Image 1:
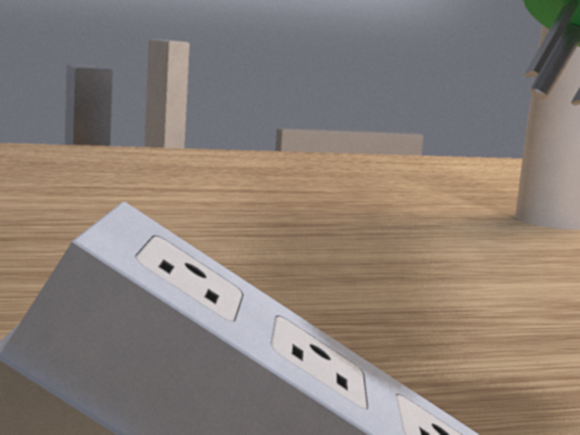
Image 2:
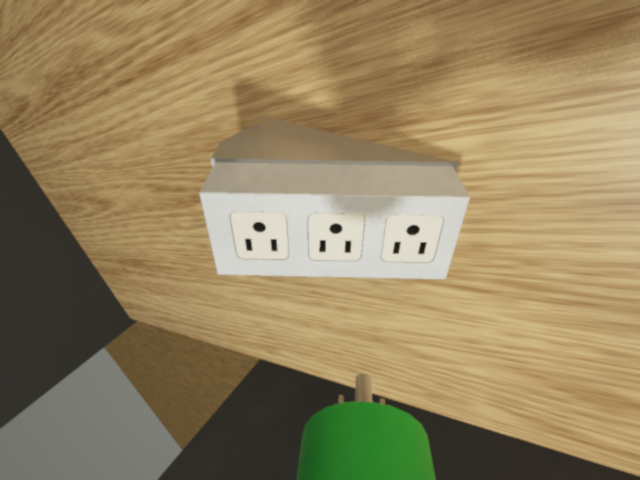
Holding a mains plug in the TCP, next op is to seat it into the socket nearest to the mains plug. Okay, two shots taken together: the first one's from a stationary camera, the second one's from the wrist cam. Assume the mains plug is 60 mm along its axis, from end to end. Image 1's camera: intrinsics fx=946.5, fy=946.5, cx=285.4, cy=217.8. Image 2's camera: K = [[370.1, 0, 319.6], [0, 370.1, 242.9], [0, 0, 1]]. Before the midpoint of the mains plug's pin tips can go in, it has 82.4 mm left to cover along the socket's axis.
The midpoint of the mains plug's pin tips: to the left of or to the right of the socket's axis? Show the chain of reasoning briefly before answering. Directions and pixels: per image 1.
Tip at (546, 92), socket at (320, 359)
Gap along the axis ≈ 82.4 mm
Pushed straight in, it lands at (345, 371)
Its miss has a component of 27.3 px to the right
Scale that way ≈ 4.12 px/mm
Offset = 27.3 / 4.12 = 6.6 mm
=> Right
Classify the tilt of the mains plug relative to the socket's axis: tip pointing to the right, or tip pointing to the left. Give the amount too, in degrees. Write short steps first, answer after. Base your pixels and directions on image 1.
Tip at (546, 92)
10 mm back along its center line: (567, 55)
If it were straight, that would be at (572, 55)
The difference has a component of 4.4 px to the left
At about 4.37 px/mm, that's 4.4 / 4.37 = 1.0 mm
Its back end leans asin(1.0 / 10) = 6° that way, so its tip points to the right
=> Right, 6°
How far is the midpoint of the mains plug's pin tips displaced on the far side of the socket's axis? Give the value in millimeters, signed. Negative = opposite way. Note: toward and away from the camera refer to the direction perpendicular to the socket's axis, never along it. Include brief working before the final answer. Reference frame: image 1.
Image 1: tip at (546, 92), socket at (320, 359)
Image 2: tip at (362, 391), socket at (335, 238)
Let g be the gap along the axis, d the offset away from image 1's camera, and s the offset to the right in image 1
s ≈ 6.6 mm
In image 1 it looks 80.7 mm out along the axis: 0.96 g + 0.27 d = 80.7
In image 2 it looks 47.5 mm out along the axis: 0.61 g - 0.77 d + 0.19 s = 47.5
Solving: g = 82.6 mm, d = 5.3 mm
=> +5.3
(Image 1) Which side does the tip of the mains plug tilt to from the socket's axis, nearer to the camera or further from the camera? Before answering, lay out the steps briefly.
Tip at (546, 92)
10 mm back along its center line: (567, 55)
If it were straight, that would be at (572, 55)
The difference has a component of 1.0 px further from the camera
At about 0.58 px/mm, that's 1.0 / 0.58 = 1.7 mm
Its back end leans asin(1.7 / 10) = 10° that way, so its tip points nearer to the camera
=> Nearer
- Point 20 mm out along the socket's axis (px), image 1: (367, 293)
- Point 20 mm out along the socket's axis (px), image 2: (335, 265)
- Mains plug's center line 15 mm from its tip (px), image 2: (362, 435)
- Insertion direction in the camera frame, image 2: [0.03, -0.62, 0.78]
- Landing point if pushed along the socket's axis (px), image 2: (351, 232)
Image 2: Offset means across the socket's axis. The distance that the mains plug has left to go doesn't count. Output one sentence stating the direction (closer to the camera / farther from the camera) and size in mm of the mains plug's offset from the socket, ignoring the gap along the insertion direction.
The mains plug is 3.2 mm closer to the camera.
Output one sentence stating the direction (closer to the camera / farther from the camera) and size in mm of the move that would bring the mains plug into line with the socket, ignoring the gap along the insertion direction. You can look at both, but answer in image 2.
Move it 3.2 mm farther from the camera.
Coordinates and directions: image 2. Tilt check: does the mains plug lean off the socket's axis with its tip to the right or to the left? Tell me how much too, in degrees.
Right, 3°
